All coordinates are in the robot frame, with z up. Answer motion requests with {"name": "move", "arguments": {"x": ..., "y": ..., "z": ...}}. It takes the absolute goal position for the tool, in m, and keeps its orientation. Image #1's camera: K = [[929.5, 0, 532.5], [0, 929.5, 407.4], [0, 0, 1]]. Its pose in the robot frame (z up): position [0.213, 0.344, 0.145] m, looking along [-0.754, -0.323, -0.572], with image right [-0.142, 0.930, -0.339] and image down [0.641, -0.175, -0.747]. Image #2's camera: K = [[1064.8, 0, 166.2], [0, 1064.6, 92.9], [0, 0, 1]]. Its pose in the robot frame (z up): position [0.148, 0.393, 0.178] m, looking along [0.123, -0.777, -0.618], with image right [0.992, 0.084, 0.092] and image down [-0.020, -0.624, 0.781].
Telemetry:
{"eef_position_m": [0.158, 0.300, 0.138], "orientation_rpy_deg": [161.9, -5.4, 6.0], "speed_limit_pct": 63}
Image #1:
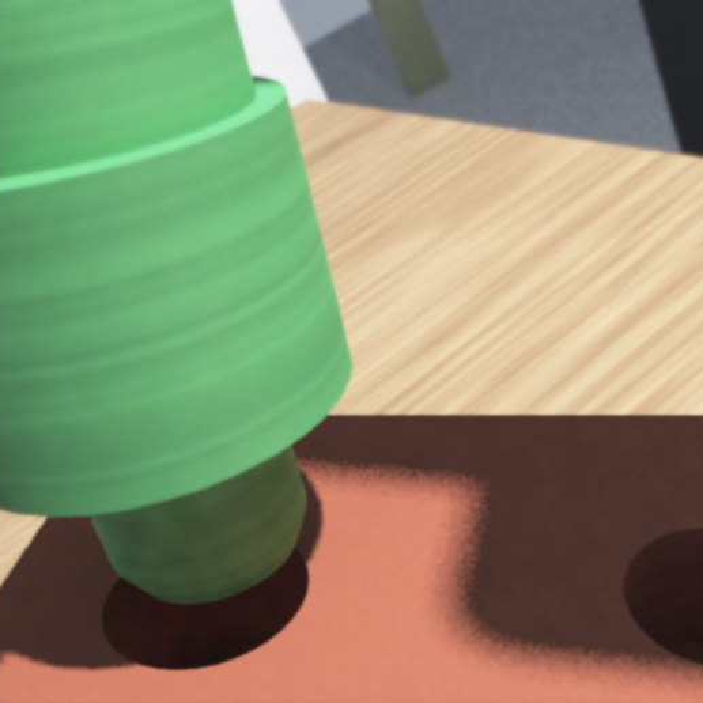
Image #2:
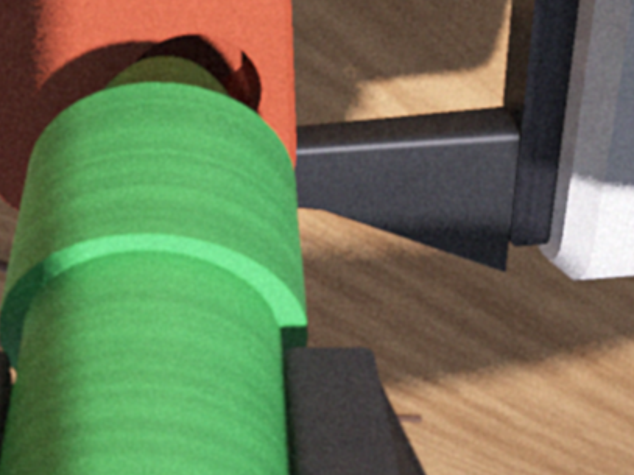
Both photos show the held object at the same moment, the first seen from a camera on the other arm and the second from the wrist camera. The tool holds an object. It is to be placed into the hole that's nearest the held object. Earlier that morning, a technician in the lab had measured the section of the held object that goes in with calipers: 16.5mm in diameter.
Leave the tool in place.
{"name": "move", "arguments": {"x": 0.158, "y": 0.300, "z": 0.138}}
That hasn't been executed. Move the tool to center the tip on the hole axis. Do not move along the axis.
{"name": "move", "arguments": {"x": 0.161, "y": 0.300, "z": 0.138}}
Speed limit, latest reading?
63%
